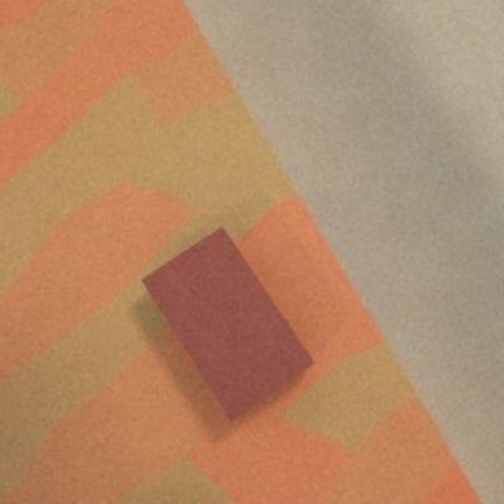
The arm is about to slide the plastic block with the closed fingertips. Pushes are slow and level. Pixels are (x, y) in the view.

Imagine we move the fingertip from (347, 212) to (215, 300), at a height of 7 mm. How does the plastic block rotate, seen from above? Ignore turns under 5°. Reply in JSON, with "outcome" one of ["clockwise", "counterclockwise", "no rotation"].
{"outcome": "counterclockwise"}
